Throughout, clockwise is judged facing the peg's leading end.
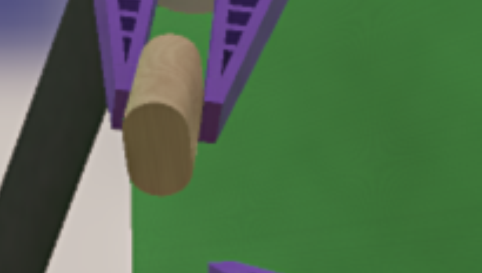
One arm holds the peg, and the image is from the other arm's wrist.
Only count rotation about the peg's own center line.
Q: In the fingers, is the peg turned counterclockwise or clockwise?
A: Counterclockwise
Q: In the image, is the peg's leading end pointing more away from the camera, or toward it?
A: Toward
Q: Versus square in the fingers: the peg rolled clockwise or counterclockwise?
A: Counterclockwise
